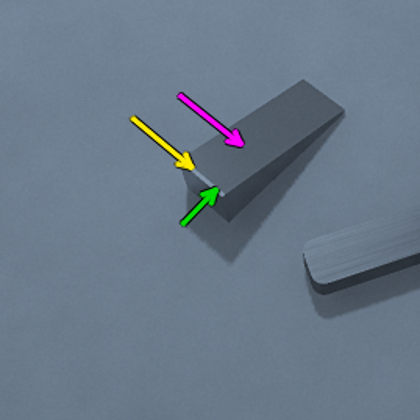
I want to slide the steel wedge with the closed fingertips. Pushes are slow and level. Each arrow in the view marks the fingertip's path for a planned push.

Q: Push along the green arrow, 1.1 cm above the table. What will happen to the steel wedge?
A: It slides along with almost no turn.
